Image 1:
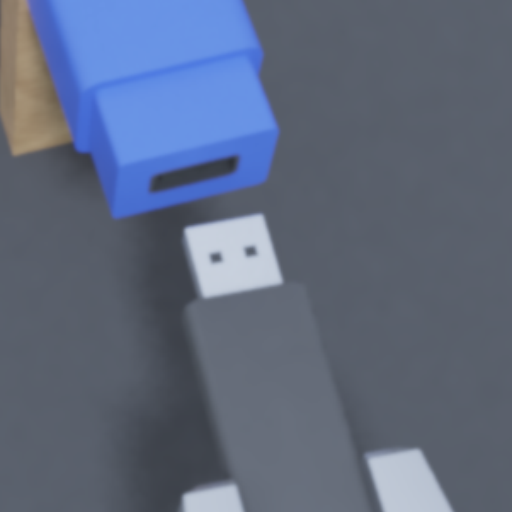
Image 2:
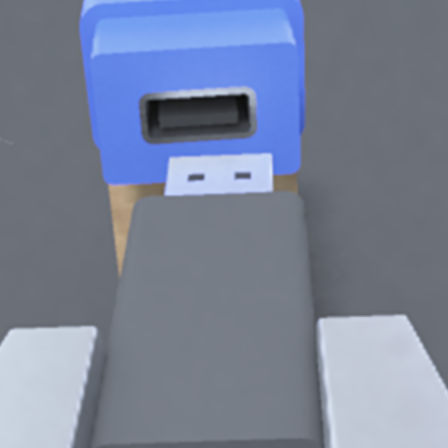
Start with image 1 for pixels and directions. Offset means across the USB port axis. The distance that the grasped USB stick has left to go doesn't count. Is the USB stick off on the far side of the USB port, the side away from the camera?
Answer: Yes

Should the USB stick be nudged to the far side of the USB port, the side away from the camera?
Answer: No

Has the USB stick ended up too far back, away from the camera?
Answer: Yes

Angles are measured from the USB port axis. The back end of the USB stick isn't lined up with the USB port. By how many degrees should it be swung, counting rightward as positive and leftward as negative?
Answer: +4°

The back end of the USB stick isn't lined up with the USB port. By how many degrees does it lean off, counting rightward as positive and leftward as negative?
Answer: -4°

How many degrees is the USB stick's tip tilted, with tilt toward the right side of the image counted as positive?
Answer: 4°

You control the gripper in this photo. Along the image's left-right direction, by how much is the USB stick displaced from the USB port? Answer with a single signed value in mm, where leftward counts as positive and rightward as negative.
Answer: -1.2 mm

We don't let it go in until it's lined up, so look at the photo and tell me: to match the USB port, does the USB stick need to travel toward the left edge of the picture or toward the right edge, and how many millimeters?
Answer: Toward the left edge, 1.2 mm
